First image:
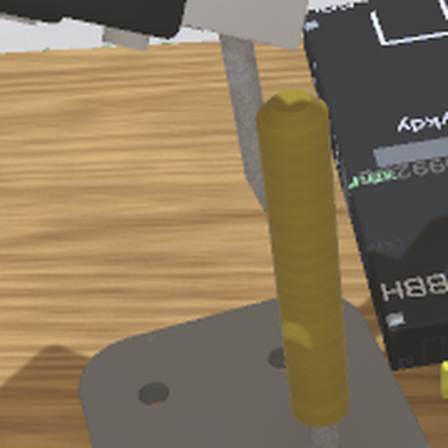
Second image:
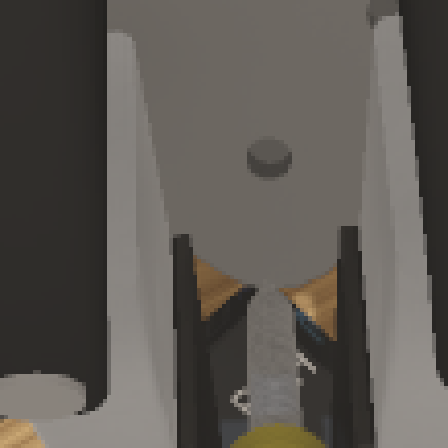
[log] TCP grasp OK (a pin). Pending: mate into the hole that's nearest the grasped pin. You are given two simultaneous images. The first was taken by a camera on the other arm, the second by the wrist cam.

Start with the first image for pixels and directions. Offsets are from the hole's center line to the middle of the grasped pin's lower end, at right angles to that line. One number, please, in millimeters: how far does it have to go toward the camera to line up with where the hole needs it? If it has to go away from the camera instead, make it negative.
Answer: +1.5 mm
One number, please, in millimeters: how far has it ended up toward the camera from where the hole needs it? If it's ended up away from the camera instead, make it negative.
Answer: -1.5 mm
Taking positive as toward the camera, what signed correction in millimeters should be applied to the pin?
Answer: +1.5 mm
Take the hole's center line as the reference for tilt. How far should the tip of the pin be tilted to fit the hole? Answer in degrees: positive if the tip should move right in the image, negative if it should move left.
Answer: -2°
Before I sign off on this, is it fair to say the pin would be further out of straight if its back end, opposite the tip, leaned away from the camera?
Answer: Yes
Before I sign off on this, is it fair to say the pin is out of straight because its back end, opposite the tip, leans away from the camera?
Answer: Yes
